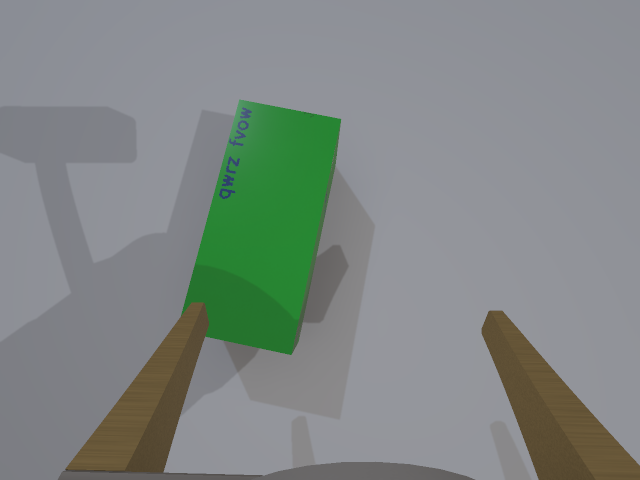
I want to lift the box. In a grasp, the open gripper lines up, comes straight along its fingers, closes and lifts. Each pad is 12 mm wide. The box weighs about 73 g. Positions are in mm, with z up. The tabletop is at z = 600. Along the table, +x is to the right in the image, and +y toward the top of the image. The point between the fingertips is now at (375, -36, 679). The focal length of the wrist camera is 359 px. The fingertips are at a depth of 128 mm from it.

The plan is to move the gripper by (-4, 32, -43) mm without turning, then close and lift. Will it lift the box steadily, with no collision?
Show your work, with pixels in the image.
Open fingertips: (229, 243) and (430, 249)
Their height above the table: 36 mm
Way in: a finger hits the box at (203, 300).
Answer: No.
